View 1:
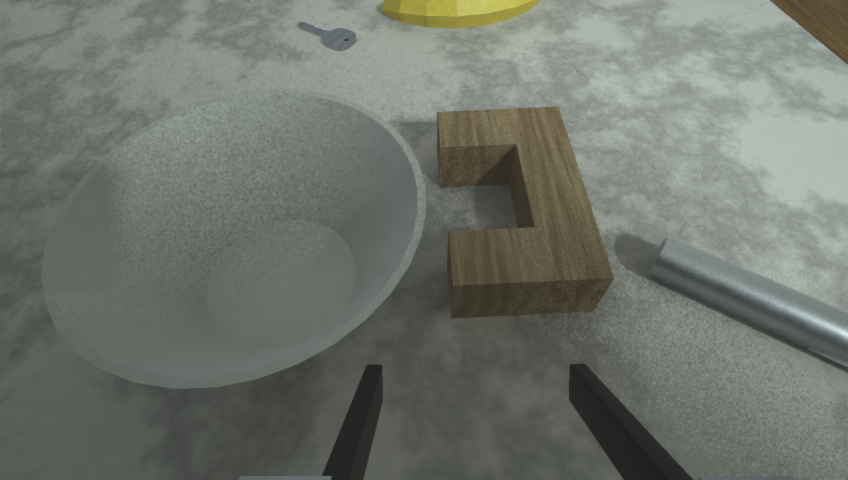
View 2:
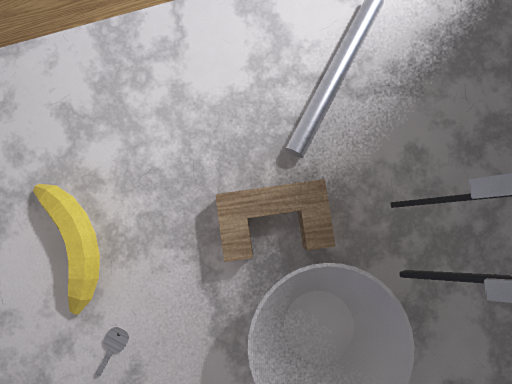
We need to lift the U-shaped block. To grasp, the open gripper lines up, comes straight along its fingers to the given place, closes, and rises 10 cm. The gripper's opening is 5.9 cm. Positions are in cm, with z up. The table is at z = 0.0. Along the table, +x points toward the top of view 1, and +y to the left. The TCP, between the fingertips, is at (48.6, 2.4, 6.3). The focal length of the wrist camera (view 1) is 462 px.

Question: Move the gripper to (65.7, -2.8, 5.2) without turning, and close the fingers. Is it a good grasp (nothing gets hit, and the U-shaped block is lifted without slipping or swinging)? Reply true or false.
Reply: false
